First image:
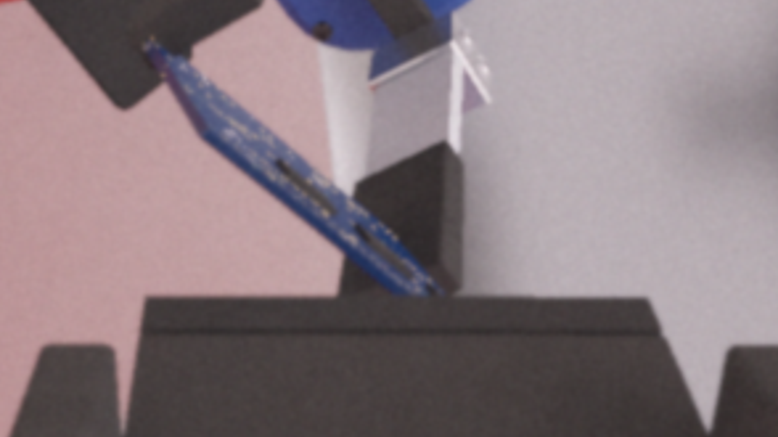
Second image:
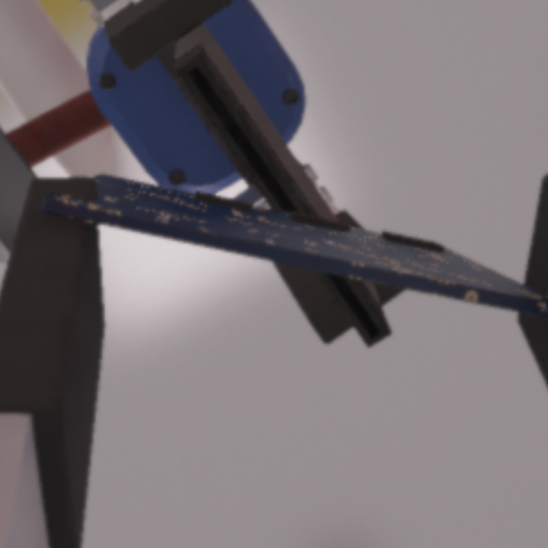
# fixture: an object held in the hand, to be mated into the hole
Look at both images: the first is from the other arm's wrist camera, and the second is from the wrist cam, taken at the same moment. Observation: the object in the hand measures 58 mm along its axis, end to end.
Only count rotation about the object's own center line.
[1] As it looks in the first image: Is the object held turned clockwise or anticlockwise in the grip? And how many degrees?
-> 13° anticlockwise
